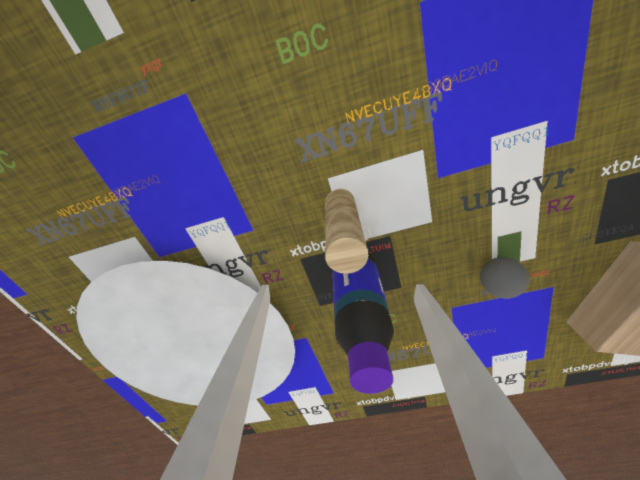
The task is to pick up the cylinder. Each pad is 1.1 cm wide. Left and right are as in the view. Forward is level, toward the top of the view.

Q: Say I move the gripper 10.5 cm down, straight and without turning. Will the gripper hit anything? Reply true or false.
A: false

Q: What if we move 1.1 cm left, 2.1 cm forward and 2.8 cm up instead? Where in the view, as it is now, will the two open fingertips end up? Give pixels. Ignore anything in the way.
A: [223, 297] and [416, 297]

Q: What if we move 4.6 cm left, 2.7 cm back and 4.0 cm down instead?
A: [216, 282] and [324, 281]

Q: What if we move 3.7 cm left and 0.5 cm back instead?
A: [199, 298] and [341, 297]

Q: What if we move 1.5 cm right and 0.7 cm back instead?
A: [298, 301] and [441, 301]

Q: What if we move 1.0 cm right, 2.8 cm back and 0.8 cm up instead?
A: [290, 341] and [429, 341]

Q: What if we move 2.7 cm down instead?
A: [277, 261] and [402, 261]

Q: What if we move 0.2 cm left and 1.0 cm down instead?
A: [269, 279] and [406, 279]
